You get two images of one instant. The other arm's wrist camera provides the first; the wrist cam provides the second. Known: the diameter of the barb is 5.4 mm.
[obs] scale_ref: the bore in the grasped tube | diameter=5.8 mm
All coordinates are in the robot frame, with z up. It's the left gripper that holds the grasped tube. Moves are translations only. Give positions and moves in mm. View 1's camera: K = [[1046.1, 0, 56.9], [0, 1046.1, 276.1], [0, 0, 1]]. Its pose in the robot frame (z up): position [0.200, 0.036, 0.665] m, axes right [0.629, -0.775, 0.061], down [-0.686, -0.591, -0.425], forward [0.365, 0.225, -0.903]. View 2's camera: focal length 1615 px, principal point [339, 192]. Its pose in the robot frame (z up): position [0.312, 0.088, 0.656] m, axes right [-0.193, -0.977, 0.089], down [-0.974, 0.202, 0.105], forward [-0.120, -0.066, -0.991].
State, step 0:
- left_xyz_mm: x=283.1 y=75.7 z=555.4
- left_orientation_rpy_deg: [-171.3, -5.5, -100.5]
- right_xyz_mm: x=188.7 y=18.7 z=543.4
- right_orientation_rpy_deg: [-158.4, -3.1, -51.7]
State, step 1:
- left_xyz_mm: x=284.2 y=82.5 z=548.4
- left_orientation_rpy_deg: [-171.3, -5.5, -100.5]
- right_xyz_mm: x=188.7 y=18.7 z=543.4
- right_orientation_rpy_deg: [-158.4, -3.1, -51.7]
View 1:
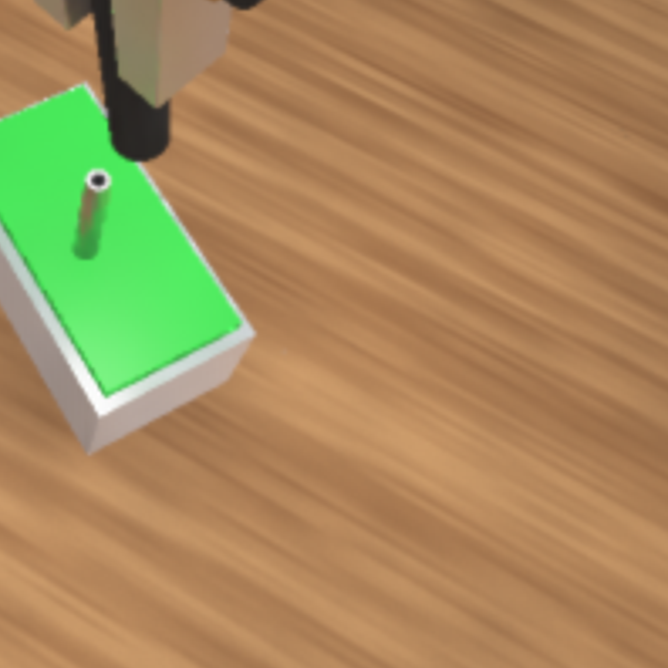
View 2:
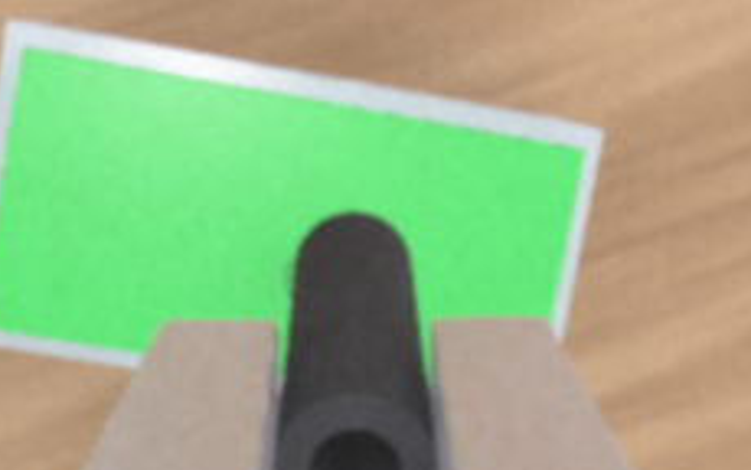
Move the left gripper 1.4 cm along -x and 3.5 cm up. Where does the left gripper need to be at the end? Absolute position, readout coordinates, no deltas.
x=270.2 y=82.5 z=583.4
